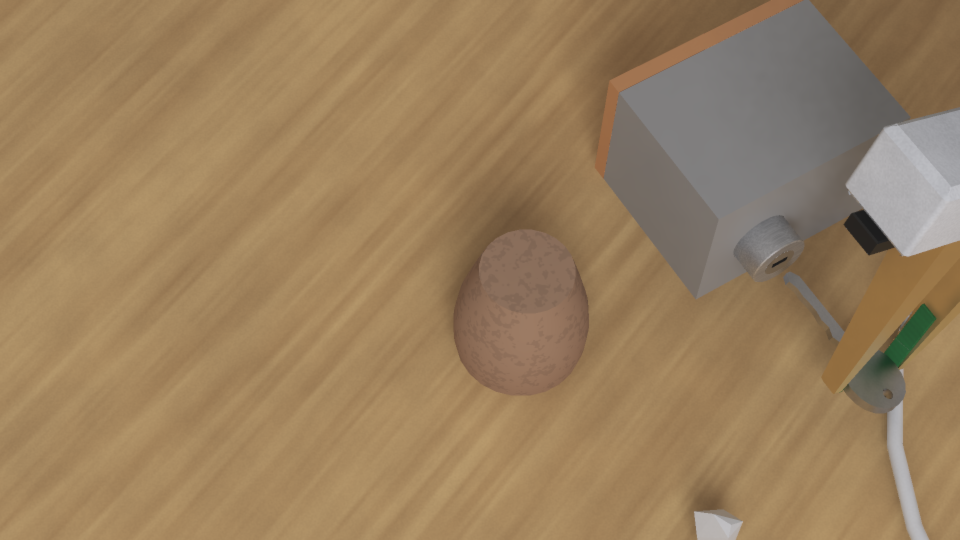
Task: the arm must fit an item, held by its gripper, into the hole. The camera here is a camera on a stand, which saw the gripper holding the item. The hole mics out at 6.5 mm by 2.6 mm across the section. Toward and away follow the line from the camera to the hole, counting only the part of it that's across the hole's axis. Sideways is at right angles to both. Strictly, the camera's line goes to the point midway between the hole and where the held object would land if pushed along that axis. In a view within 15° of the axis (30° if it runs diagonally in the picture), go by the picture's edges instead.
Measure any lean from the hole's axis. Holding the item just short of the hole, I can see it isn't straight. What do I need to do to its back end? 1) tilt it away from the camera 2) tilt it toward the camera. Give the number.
2
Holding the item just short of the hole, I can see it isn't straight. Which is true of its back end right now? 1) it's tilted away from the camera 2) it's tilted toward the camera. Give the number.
1
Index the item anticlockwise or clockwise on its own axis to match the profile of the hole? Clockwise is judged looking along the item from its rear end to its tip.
anticlockwise
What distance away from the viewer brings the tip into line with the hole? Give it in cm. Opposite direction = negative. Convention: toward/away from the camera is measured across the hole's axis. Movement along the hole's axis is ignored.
0.0
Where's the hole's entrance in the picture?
(779, 262)
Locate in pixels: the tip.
(786, 274)
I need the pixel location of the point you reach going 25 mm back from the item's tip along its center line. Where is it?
(832, 330)
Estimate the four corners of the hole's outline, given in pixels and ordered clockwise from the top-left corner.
(772, 264), (787, 256), (786, 259), (771, 268)
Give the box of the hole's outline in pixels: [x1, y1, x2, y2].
[771, 256, 787, 268]
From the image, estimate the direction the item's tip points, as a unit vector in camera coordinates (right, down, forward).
[-0.58, -0.77, 0.28]
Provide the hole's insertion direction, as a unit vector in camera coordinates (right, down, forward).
[-0.53, -0.75, 0.41]
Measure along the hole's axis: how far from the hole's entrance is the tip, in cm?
0.5 cm
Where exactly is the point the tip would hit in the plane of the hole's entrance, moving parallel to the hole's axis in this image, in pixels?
(777, 263)
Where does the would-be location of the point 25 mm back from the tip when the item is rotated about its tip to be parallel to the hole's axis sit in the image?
(830, 329)
